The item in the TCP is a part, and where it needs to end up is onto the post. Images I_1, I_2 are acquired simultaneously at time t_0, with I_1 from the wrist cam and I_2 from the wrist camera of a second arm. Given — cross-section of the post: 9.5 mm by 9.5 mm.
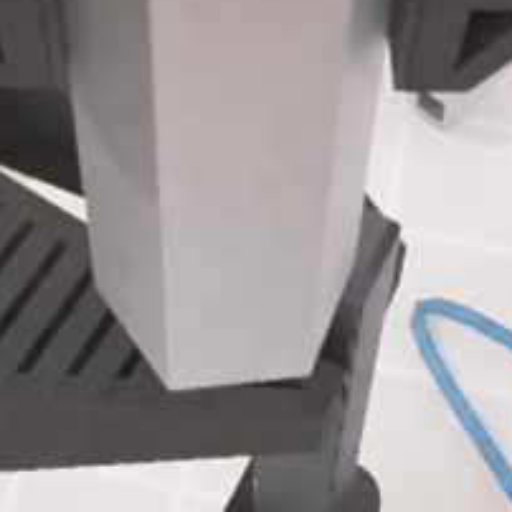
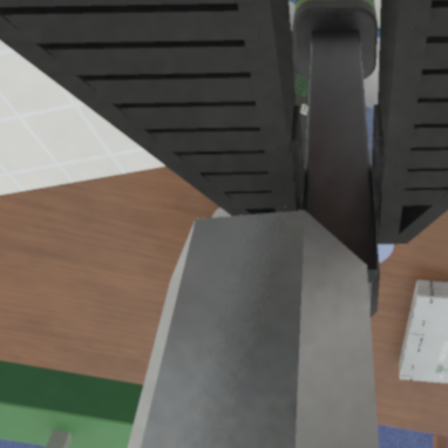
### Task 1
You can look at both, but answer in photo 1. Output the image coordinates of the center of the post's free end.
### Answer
[335, 235]
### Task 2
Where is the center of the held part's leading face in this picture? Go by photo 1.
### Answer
[226, 275]
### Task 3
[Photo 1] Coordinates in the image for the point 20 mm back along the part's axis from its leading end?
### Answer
[228, 131]
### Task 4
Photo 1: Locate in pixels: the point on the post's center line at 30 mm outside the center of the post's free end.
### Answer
[364, 2]
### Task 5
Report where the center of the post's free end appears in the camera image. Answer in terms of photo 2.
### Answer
[340, 300]
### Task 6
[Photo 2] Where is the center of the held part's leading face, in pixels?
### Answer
[268, 270]
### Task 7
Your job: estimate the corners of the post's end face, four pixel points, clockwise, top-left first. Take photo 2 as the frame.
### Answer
[306, 282], [373, 281], [371, 318], [309, 319]
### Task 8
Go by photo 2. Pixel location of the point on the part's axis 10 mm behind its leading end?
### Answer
[260, 352]
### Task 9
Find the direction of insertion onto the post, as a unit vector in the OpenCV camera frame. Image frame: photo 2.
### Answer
[-0.02, -0.67, 0.74]
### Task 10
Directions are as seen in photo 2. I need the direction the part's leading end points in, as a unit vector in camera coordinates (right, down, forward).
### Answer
[-0.02, -0.67, 0.74]
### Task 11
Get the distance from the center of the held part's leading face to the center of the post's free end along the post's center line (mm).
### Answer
0.2
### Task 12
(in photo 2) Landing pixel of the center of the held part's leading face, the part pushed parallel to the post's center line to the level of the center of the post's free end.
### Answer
[268, 269]
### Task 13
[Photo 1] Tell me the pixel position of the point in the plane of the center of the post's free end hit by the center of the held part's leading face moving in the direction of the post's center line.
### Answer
[226, 276]
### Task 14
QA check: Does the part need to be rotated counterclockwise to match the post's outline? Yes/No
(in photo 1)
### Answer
No
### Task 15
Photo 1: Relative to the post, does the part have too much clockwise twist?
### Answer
No.
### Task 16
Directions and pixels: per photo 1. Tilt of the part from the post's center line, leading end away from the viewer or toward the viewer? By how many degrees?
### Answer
0°
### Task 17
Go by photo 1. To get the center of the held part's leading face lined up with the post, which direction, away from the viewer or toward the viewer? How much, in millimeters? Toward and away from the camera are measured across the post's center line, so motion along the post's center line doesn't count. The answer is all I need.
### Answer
4.9 mm away
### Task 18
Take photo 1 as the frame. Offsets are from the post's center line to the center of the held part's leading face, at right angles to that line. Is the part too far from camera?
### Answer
No
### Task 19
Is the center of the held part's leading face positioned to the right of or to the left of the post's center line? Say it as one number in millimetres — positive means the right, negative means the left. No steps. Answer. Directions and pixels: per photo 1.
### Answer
-9.3
